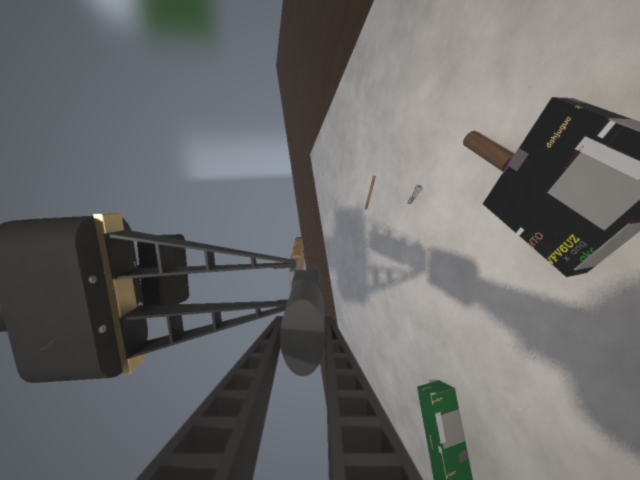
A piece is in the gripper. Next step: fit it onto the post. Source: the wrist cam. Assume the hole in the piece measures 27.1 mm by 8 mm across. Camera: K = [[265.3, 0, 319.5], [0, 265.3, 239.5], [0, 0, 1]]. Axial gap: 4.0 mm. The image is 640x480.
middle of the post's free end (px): (294, 289)
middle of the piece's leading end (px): (307, 295)
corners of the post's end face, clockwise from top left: (290, 273), (296, 273), (298, 305), (292, 305)
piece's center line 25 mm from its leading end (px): (305, 312)
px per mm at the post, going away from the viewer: 1.4
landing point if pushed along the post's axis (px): (307, 293)
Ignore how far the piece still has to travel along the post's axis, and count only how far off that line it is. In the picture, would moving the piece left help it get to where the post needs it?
Yes
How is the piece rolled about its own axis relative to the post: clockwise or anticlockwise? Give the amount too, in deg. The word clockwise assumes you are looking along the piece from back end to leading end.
clockwise, 3 degrees
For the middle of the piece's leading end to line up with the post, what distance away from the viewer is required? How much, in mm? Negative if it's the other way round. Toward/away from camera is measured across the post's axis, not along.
-2.0
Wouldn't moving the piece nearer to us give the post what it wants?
Yes
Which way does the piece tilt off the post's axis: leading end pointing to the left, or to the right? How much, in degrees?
right, 3 degrees
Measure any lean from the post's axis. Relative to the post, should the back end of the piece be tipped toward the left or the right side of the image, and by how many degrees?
Toward the right side, 3 degrees
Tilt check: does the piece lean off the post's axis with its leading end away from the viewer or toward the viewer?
toward
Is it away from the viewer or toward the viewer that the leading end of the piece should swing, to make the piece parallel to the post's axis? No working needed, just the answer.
away
